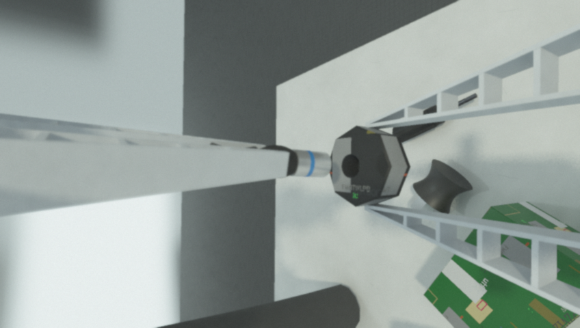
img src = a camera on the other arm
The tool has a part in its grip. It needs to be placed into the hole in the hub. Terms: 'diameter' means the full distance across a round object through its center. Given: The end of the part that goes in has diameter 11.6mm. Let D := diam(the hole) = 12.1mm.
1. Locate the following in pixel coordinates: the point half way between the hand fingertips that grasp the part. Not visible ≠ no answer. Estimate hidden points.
(273,159)

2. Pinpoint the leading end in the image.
(324,164)

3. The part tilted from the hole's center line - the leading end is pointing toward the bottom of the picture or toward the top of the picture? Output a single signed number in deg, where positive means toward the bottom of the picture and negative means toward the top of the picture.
3

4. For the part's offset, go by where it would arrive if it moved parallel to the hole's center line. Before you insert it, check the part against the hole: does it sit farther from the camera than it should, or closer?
Closer

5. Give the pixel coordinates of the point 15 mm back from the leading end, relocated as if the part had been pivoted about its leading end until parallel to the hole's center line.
(297,164)

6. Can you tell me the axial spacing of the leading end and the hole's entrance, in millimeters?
23.6 mm

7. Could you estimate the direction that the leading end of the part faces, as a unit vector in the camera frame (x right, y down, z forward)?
[0.89, 0.05, 0.45]

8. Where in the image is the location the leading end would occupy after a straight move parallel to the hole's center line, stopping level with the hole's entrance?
(359,165)

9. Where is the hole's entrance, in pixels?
(350,166)

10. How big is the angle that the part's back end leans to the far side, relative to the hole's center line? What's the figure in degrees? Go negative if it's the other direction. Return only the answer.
9

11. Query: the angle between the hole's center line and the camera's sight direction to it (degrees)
42 degrees

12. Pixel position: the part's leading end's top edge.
(324,152)

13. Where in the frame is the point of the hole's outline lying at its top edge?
(350,154)
